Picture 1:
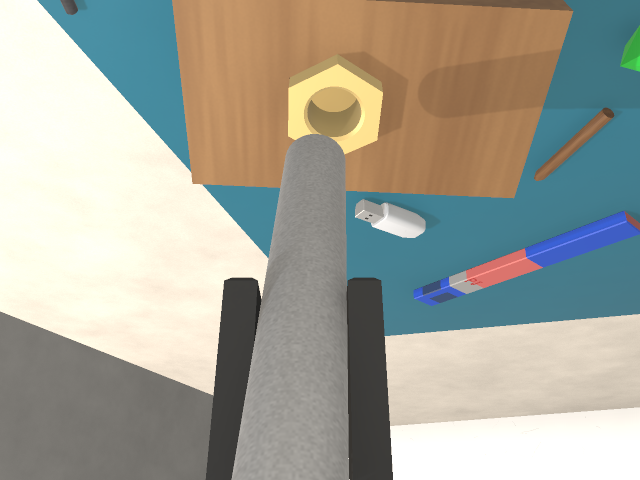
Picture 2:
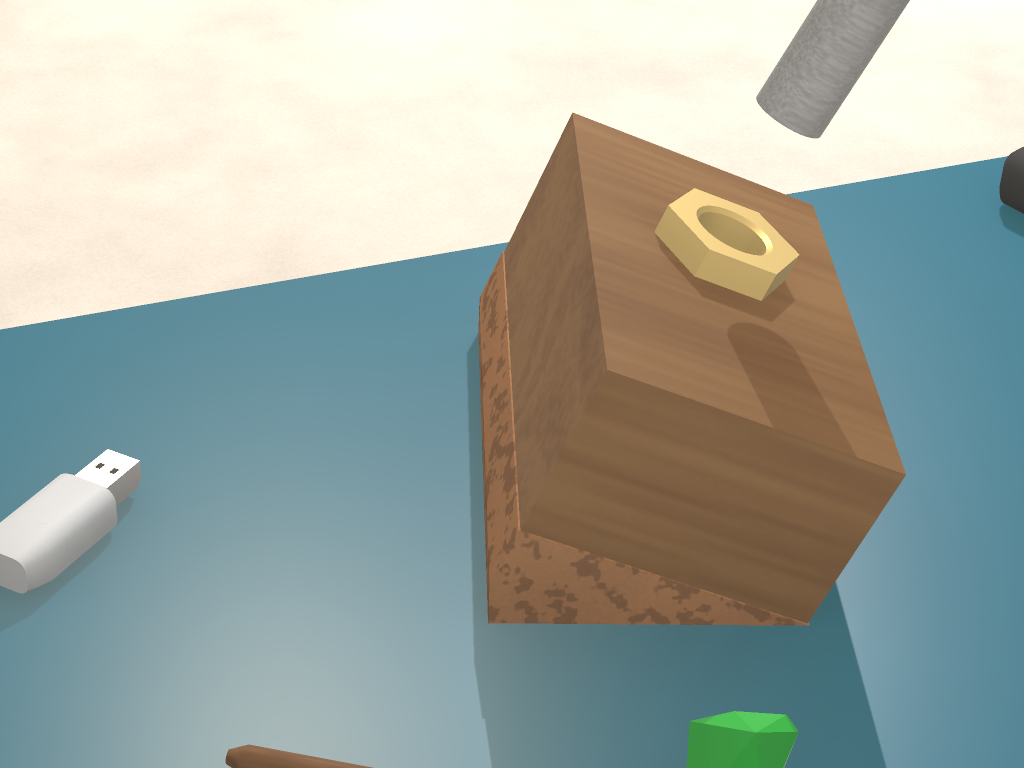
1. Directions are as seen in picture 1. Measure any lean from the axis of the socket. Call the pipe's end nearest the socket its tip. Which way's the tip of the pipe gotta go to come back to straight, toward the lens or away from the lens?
Toward
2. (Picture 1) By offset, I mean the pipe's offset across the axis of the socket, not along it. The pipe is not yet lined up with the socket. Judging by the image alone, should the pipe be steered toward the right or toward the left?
Toward the right
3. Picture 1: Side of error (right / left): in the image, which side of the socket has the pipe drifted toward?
Left
